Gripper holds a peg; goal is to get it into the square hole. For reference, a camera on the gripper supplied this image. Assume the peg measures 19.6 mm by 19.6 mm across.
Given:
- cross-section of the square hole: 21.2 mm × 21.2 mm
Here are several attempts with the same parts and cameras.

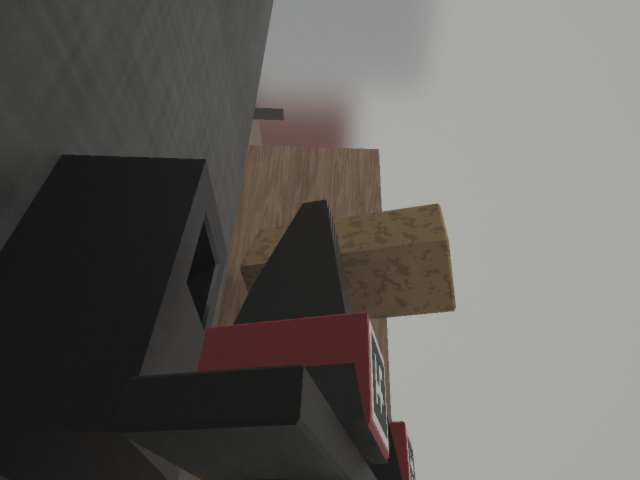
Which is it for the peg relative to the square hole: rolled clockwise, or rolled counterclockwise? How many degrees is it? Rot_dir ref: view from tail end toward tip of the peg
clockwise, 21.5 degrees

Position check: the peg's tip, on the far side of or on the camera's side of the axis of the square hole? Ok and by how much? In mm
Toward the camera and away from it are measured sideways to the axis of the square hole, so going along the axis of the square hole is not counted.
far side, 2 mm

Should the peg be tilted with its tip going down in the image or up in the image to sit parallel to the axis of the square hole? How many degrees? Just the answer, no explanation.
up, 8.7 degrees
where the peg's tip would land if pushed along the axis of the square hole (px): [206, 276]
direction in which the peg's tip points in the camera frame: [-0.97, 0.13, 0.22]

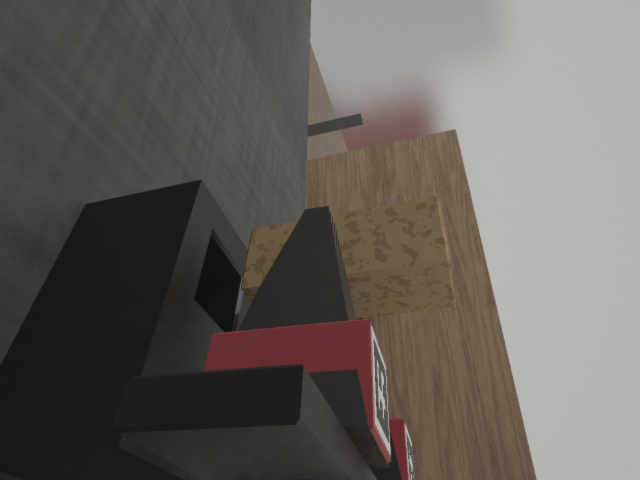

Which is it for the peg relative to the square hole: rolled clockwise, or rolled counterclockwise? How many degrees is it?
0.0 degrees

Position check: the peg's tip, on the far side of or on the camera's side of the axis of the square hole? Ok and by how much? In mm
0 mm

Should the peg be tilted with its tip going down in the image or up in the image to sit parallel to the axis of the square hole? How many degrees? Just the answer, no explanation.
down, 0.1 degrees
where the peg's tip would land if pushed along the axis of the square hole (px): [223, 284]
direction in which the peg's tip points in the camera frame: [-0.96, 0.16, 0.24]

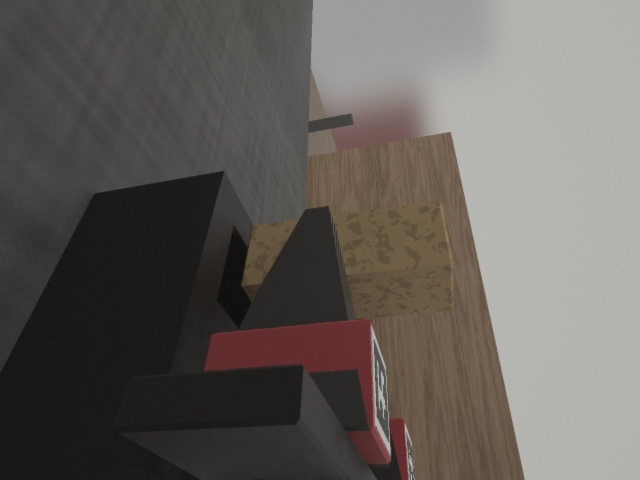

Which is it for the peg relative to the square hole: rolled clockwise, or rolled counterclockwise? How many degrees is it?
0.0 degrees

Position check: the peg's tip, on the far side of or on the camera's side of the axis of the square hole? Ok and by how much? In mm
far side, 6 mm

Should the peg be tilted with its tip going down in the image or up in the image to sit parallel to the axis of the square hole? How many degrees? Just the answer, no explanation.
down, 0.6 degrees
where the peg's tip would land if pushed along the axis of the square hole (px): [251, 277]
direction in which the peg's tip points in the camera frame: [-0.97, 0.12, 0.20]

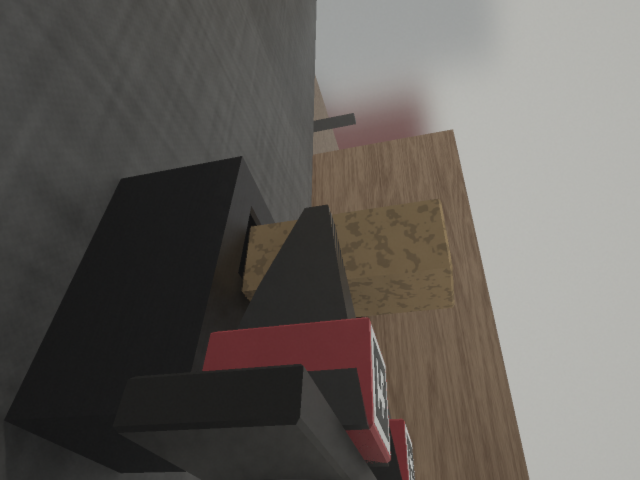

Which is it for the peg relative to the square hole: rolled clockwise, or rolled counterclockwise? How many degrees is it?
counterclockwise, 5.0 degrees

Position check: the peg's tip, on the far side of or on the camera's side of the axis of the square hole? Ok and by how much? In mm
camera's side, 3 mm

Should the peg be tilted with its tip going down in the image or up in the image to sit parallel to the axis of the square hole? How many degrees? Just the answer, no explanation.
0.0 degrees
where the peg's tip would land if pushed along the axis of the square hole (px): [258, 277]
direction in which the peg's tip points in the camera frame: [-0.97, 0.13, 0.22]

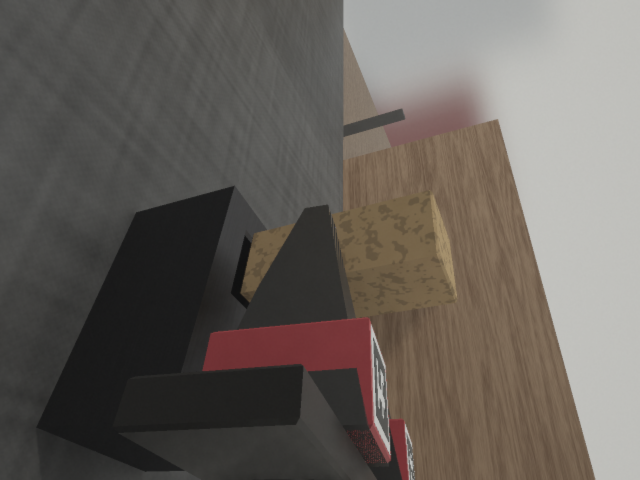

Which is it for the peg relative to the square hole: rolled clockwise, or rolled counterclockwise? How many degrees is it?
counterclockwise, 0.2 degrees

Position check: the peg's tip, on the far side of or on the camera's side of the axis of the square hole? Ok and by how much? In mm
camera's side, 11 mm

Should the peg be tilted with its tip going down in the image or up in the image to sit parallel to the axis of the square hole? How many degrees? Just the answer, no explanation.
up, 0.9 degrees
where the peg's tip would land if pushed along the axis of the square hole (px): [240, 286]
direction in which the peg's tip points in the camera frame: [-0.91, 0.21, 0.36]

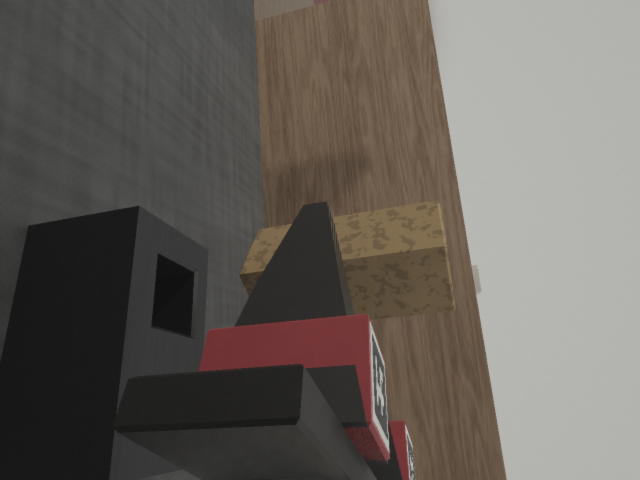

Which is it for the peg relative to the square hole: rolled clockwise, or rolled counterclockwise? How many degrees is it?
clockwise, 34.5 degrees

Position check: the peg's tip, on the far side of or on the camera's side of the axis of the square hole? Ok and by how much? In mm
camera's side, 7 mm

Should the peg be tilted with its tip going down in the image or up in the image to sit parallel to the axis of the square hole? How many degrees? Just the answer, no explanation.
up, 0.3 degrees
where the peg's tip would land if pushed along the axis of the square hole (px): [162, 291]
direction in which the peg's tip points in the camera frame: [-0.96, 0.15, 0.26]

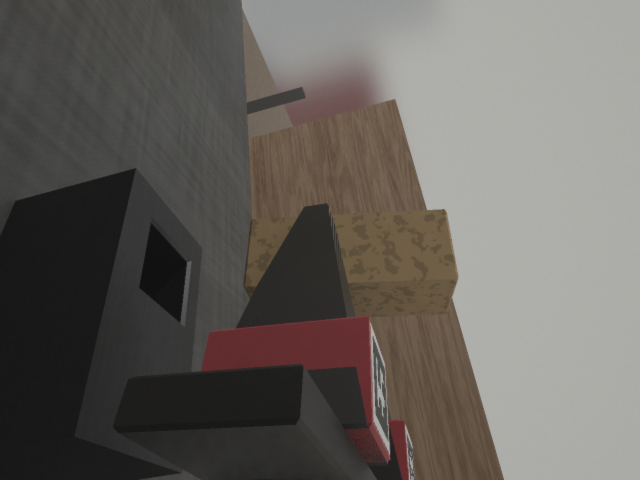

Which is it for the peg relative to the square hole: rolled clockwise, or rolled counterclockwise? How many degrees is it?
counterclockwise, 3.1 degrees

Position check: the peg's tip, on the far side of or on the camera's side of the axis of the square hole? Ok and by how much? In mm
camera's side, 3 mm

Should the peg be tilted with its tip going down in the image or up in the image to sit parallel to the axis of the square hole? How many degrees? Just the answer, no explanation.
down, 10.2 degrees
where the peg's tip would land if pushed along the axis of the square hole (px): [166, 290]
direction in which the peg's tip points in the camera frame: [-1.00, 0.05, 0.09]

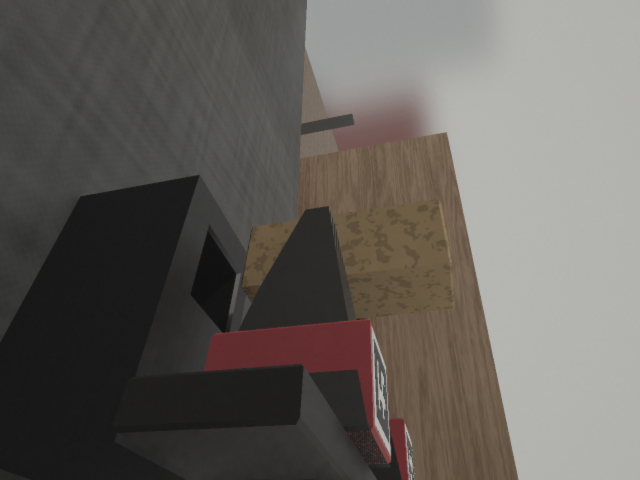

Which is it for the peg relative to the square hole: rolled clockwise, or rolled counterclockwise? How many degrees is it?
0.0 degrees

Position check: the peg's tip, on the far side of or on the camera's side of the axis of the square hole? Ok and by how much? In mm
0 mm

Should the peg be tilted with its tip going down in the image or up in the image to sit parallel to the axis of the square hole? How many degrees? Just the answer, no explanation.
0.0 degrees
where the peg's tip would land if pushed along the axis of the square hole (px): [218, 282]
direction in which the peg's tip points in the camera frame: [-0.97, 0.13, 0.22]
